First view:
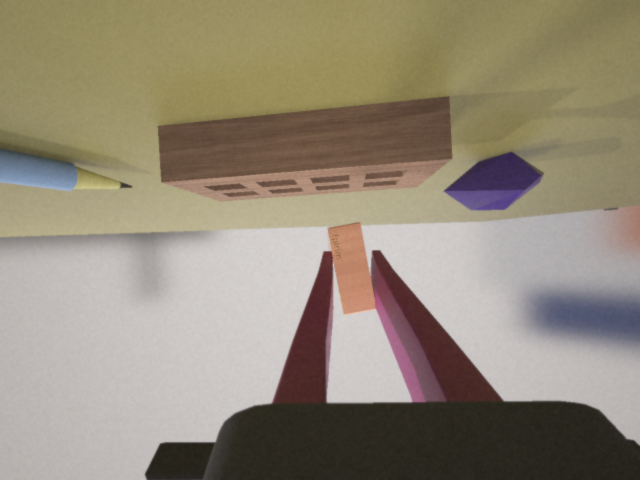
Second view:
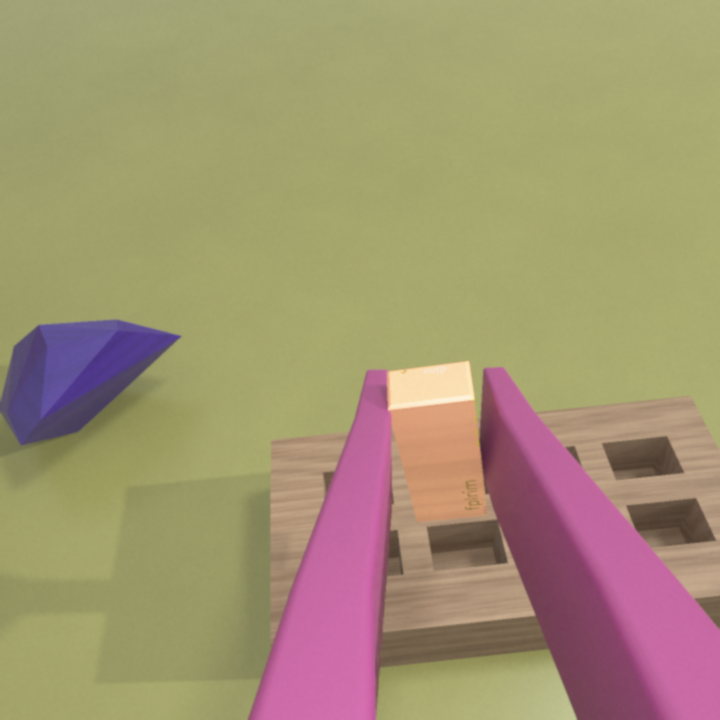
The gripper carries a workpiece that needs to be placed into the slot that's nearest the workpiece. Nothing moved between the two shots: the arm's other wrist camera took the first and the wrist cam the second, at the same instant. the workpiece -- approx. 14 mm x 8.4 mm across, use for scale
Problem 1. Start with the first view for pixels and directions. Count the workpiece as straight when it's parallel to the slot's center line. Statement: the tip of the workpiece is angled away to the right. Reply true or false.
false

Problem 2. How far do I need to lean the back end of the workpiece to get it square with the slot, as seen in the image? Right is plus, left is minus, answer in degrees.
-7°

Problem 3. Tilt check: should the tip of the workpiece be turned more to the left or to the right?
right

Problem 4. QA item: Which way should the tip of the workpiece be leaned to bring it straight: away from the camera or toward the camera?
The tip should be leaned 2° away from the camera.

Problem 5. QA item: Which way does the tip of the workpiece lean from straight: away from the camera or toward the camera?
The tip leans 2° toward the camera.

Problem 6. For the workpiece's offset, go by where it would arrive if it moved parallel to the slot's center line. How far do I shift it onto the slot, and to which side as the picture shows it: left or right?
4.4 mm to the left
